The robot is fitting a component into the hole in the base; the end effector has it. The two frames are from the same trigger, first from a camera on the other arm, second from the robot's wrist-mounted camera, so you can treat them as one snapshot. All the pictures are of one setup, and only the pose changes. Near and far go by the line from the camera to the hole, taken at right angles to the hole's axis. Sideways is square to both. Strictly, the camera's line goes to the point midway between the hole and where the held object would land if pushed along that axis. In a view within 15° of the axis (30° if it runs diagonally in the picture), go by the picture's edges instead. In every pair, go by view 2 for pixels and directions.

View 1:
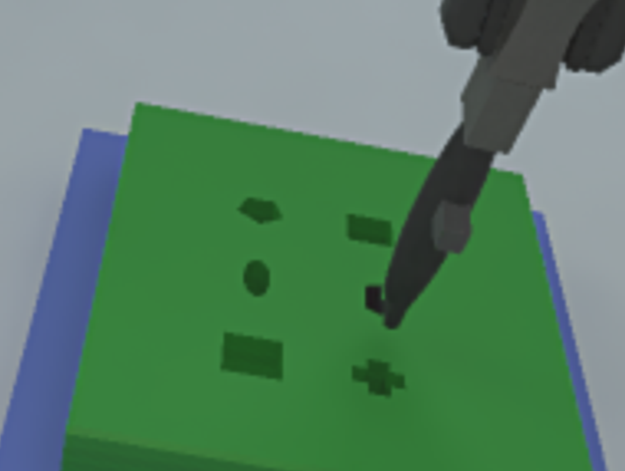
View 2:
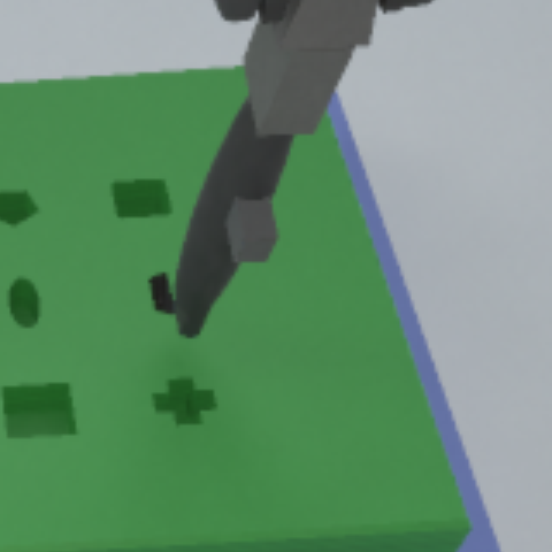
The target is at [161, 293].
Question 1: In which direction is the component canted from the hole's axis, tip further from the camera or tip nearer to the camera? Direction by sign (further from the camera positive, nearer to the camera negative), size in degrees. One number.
+9
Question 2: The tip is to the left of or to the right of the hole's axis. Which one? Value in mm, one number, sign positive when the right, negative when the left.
+3.1
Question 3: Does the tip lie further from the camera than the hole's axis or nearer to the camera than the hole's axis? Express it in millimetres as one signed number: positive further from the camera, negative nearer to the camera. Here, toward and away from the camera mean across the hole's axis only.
-7.7

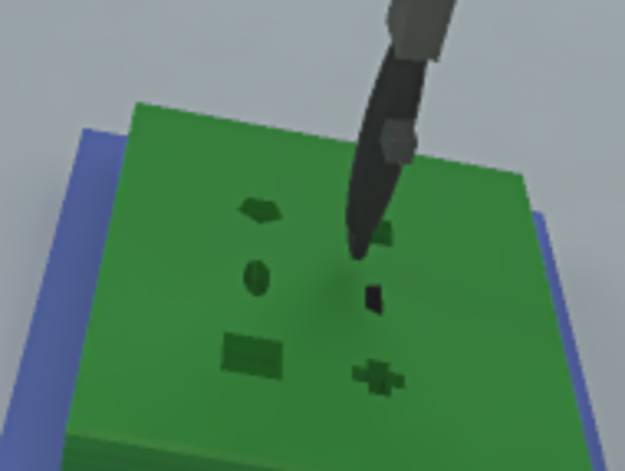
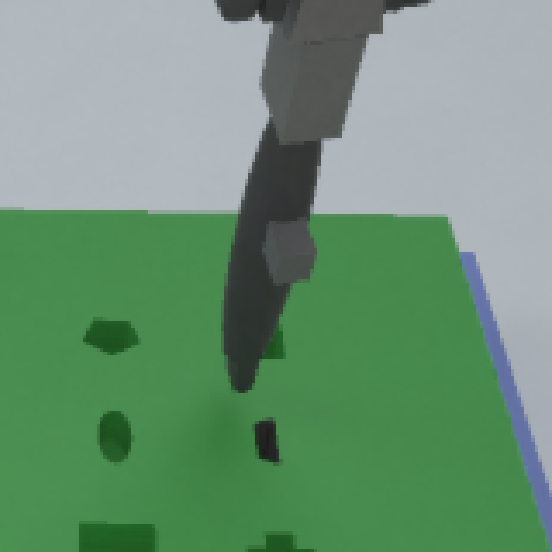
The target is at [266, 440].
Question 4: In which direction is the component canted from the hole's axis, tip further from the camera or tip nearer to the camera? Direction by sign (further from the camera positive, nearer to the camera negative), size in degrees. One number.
+6
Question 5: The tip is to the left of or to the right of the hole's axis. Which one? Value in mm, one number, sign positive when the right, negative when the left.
-5.3
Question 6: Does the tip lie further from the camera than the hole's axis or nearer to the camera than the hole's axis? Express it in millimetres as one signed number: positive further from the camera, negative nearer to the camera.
+6.1
